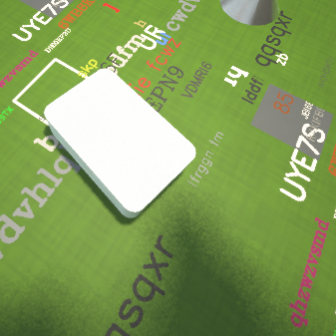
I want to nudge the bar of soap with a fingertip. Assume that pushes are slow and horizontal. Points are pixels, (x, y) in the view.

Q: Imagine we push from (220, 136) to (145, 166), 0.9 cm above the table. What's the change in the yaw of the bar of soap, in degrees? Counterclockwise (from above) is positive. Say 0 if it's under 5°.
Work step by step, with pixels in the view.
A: In the view, it goes mostly left.
The center of mass is at (117, 138).
The push's line passes below the center of mass.
Pushing left, below the center of mass, turns it clockwise.
Answer: -25
